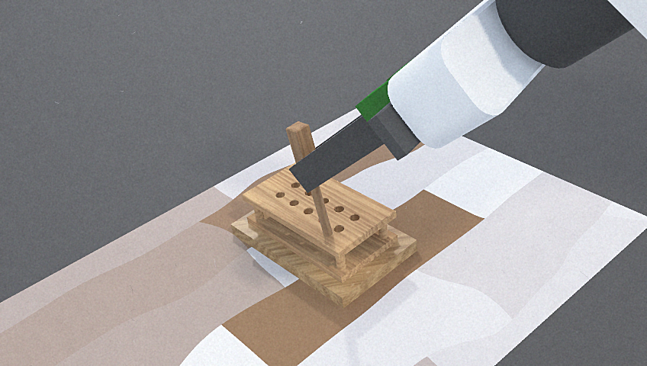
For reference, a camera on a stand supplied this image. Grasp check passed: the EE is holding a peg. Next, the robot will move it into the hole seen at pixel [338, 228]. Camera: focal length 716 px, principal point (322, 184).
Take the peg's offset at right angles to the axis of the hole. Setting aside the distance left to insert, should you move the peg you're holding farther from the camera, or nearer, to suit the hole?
Farther

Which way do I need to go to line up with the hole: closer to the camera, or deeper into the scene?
Deeper into the scene.

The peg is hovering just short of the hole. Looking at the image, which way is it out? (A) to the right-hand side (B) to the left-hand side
B

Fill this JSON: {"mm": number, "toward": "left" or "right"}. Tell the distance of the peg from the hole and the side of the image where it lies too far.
{"mm": 6, "toward": "left"}

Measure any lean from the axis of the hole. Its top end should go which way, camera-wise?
Toward the camera.

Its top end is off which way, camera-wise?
Away from the camera.

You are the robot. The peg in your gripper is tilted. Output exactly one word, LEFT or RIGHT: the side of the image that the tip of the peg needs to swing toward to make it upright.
LEFT

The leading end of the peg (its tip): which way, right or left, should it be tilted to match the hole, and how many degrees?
Left, 7°

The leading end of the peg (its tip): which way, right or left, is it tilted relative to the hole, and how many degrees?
Right, 7°
